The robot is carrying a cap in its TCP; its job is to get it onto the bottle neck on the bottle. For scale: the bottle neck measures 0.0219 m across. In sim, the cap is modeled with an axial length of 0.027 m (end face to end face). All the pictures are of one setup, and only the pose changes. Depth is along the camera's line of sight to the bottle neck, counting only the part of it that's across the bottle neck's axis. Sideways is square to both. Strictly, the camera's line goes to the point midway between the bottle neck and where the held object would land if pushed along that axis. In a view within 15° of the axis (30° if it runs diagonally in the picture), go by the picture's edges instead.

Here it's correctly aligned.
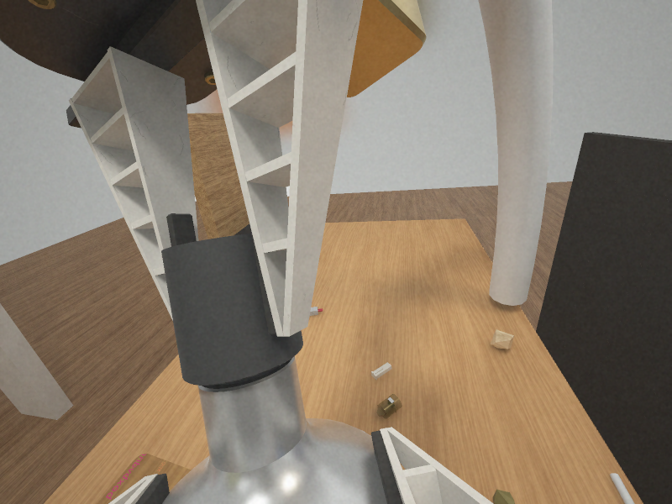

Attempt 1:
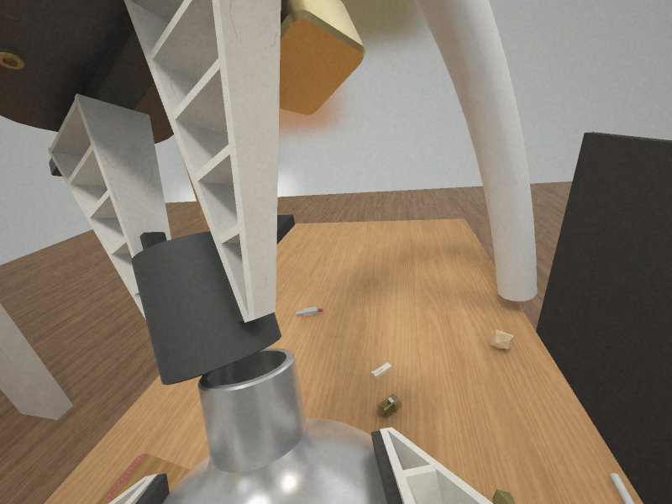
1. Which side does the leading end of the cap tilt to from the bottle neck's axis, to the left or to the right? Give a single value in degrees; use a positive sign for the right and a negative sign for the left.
6
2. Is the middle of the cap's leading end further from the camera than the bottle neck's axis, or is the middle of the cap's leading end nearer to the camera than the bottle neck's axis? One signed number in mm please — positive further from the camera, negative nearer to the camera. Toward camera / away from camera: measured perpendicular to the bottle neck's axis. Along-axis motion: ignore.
2
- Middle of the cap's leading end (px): [226, 357]

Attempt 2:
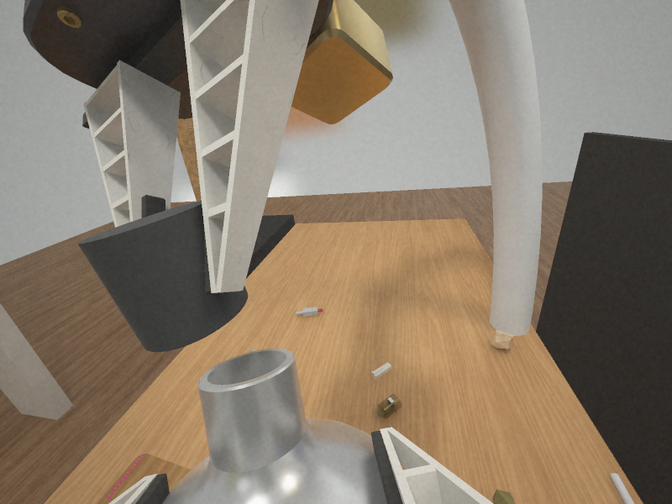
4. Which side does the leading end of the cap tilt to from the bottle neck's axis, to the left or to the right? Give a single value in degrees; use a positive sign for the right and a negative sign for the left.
14
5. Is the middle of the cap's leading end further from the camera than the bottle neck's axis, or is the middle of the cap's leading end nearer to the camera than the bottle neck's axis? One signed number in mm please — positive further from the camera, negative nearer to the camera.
13
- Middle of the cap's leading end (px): [199, 315]

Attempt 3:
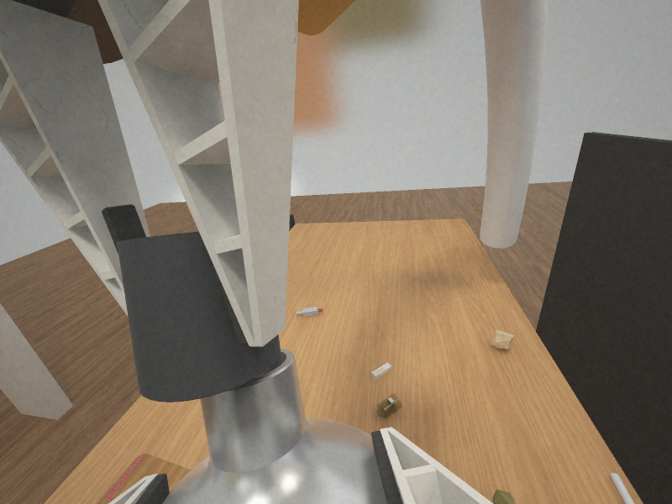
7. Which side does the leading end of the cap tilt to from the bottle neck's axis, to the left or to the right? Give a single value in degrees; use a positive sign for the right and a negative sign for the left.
-2
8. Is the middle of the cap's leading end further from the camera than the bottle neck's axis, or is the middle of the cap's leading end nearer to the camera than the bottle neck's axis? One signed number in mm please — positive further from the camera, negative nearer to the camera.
-5
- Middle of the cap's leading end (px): [216, 364]

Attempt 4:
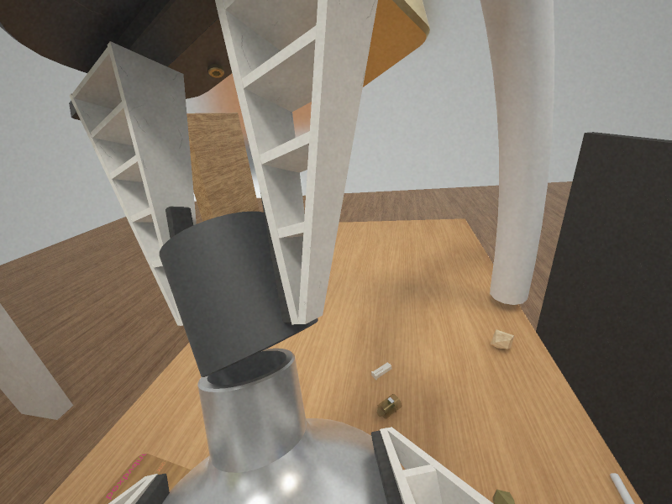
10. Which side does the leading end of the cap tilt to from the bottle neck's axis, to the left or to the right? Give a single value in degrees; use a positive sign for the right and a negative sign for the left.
11
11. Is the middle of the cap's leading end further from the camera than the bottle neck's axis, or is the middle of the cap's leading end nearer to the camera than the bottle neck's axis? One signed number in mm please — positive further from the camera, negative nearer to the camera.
-4
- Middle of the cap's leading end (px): [264, 346]

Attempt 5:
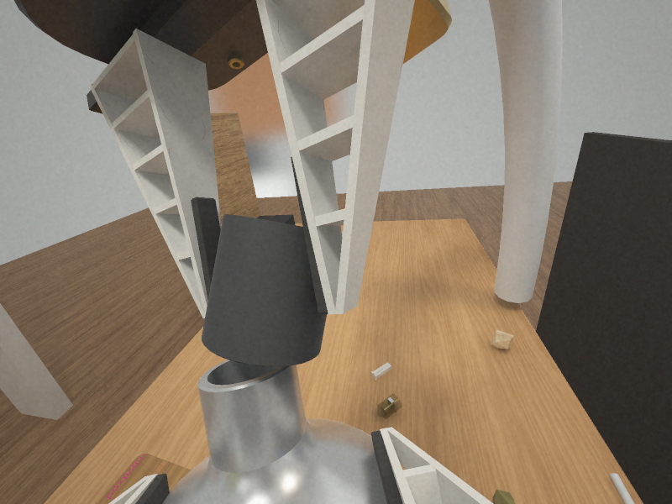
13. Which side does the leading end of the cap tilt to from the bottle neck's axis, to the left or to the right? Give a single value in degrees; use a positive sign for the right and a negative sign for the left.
-19
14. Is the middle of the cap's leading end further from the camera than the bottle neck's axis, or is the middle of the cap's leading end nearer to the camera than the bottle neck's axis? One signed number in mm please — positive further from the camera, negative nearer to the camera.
-2
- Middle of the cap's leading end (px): [263, 341]

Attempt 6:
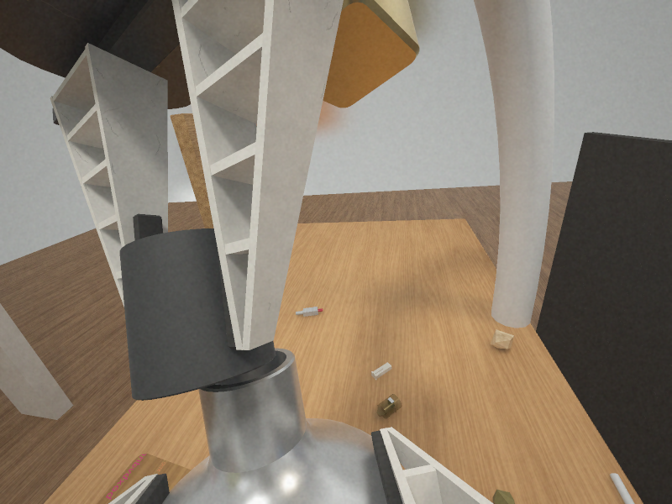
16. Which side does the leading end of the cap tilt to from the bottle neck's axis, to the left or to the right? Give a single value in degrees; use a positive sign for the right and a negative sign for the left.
-1
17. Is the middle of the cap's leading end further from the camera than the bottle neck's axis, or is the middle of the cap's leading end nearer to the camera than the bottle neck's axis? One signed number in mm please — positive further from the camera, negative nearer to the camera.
-5
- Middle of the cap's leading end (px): [211, 373]

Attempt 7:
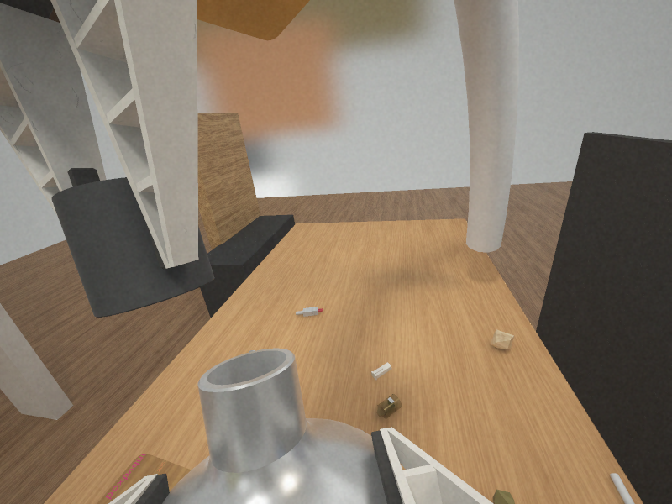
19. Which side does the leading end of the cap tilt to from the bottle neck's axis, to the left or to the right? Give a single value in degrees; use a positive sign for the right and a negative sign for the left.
7
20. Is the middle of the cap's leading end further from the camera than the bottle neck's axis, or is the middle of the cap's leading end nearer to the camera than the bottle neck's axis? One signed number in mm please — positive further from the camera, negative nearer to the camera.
15
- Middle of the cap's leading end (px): [160, 295]
